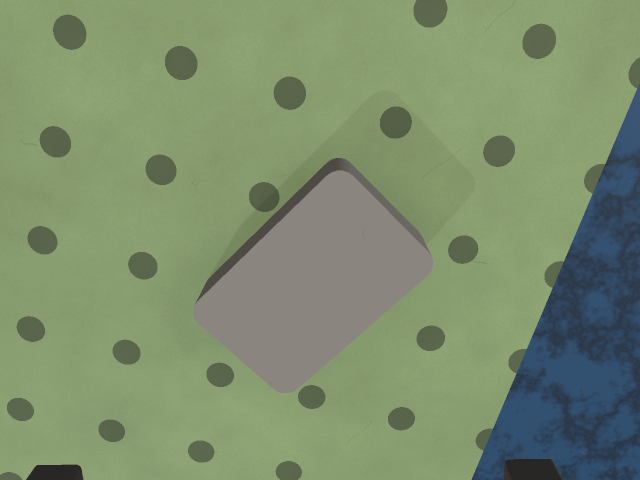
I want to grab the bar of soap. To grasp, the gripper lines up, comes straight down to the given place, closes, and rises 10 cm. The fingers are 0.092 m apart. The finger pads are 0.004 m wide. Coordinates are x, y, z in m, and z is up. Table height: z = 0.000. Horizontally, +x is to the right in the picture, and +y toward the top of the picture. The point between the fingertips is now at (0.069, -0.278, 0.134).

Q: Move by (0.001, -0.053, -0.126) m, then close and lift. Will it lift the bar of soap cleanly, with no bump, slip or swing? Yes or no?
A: No

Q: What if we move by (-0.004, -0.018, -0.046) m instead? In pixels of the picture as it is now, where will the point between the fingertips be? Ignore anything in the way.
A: (287, 418)
